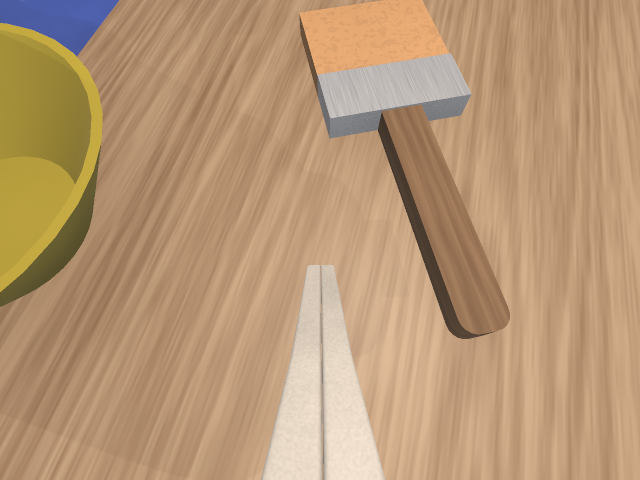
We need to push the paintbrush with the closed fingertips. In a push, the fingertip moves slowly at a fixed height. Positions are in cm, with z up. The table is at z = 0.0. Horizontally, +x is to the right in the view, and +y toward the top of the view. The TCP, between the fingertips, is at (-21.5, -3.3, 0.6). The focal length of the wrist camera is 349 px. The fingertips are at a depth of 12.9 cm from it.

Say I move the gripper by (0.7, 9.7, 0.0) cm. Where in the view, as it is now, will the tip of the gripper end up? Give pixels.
(334, 77)

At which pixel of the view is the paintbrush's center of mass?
(394, 104)

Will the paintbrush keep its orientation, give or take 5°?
No.
